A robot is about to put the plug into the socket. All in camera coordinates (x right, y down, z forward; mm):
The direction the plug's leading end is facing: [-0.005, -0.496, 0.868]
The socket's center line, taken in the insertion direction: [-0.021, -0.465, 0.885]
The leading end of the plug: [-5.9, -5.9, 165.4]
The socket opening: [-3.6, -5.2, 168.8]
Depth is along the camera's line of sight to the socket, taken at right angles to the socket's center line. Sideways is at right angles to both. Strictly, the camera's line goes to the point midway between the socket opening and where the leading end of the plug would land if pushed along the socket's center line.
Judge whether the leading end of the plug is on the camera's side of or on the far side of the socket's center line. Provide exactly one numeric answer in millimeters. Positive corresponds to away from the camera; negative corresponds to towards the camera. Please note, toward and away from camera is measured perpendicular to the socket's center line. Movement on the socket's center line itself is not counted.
-2.2
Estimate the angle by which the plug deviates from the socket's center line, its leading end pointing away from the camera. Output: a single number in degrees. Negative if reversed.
-2
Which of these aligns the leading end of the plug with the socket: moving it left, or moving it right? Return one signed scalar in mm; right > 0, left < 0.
2.4
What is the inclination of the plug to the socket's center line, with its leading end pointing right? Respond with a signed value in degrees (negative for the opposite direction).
1
